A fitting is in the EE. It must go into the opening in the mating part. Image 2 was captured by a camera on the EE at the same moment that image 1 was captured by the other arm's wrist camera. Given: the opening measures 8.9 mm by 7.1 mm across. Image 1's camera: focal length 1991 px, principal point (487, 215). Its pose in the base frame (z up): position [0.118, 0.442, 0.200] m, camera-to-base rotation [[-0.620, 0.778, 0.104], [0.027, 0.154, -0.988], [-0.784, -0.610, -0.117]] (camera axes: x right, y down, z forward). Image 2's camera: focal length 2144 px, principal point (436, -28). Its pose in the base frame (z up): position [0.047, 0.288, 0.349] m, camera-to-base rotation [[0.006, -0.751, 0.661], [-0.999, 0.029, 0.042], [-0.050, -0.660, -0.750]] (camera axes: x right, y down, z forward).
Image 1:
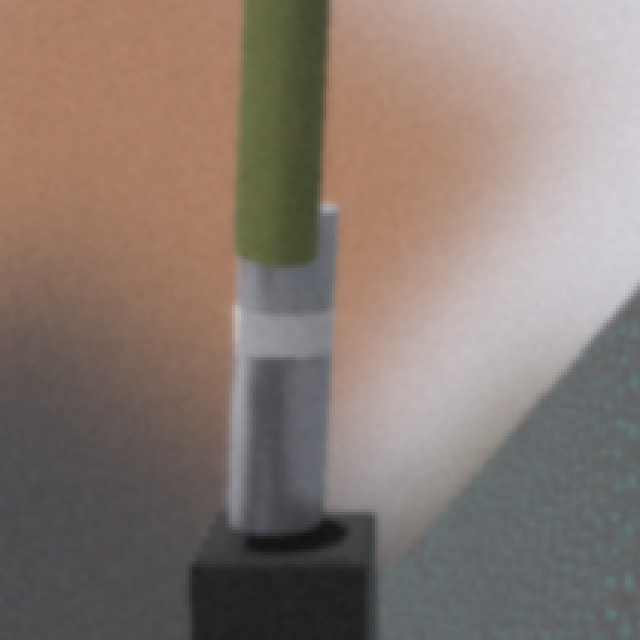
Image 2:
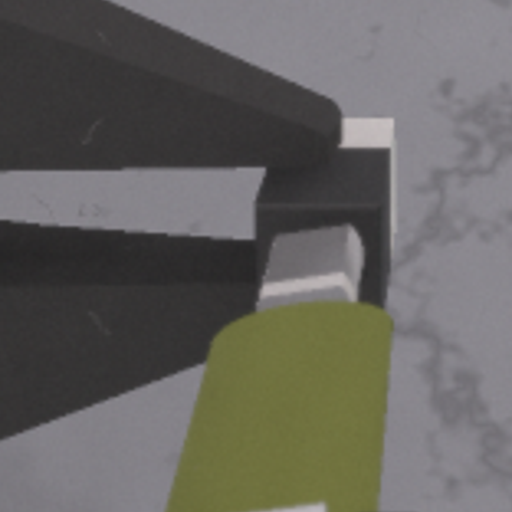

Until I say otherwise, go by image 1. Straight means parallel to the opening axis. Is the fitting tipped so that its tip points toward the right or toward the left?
Its tip points toward the left.
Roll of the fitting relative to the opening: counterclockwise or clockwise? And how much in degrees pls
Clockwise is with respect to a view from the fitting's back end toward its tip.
9° counterclockwise
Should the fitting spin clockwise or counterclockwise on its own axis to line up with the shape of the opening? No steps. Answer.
clockwise
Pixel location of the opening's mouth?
(286, 533)
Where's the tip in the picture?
(263, 517)
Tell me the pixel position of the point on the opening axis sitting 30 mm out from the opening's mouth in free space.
(280, 105)
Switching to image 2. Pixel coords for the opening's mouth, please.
(318, 265)
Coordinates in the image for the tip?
(317, 253)
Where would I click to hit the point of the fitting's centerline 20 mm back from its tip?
(301, 339)
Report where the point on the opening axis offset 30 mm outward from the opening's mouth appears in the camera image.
(291, 383)
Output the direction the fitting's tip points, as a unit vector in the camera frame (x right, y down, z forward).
[0.01, -0.24, 0.97]
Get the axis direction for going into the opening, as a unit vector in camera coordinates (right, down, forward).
[0.02, -0.18, 0.98]
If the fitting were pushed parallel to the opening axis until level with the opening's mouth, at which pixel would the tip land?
(318, 249)
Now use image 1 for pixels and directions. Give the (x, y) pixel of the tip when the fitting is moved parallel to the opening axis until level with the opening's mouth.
(263, 533)
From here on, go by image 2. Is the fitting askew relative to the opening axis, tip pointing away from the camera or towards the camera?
towards
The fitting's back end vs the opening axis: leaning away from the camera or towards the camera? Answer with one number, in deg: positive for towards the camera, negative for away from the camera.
-3
